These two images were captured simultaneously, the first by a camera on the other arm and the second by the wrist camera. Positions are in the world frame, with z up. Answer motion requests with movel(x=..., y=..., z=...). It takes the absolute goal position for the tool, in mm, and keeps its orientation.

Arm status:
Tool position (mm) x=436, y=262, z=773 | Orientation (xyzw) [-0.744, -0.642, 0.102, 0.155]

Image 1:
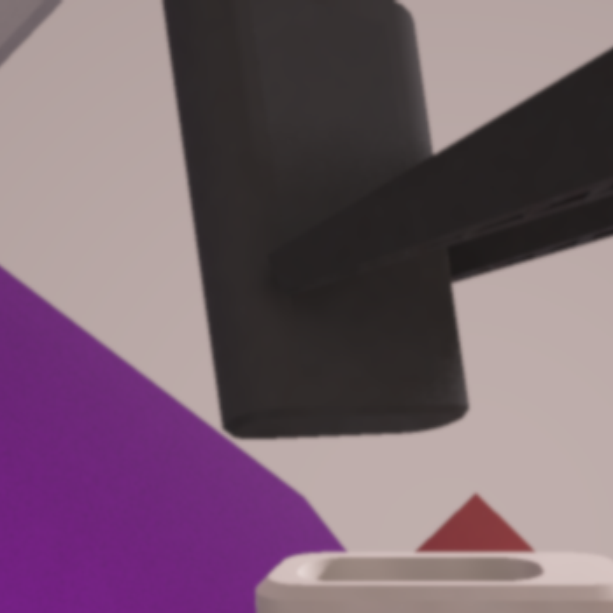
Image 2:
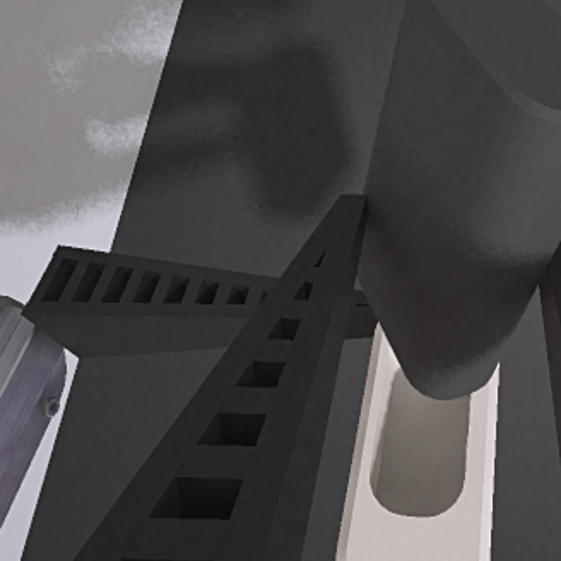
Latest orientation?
[-0.744, -0.642, 0.102, 0.155]
